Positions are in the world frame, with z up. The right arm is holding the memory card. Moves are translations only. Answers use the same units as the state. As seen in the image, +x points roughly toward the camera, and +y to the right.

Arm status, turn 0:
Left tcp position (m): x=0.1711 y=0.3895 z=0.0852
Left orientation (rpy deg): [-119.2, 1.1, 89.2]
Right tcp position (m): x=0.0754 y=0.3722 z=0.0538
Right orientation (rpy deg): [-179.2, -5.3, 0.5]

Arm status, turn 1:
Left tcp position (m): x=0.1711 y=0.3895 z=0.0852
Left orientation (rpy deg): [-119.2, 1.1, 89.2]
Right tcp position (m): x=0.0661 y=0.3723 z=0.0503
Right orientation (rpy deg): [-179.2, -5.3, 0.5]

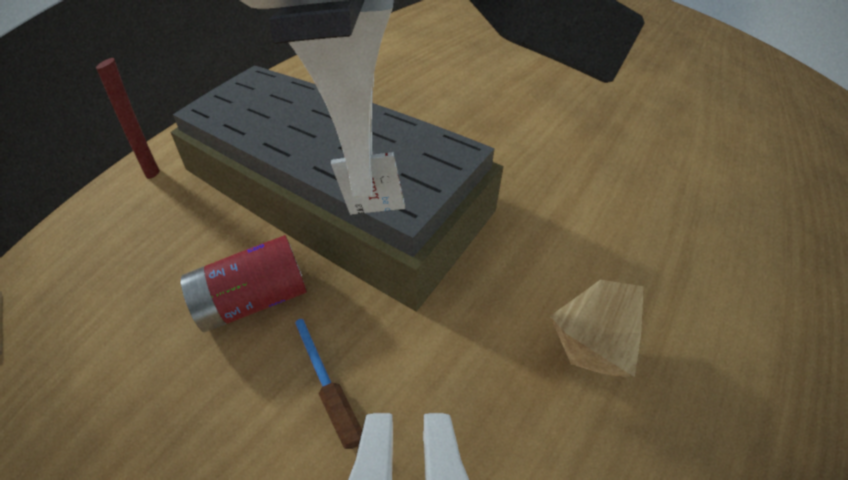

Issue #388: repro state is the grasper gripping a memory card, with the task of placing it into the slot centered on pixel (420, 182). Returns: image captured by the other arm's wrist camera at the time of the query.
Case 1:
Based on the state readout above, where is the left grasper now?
x=0.1711 y=0.3895 z=0.0852
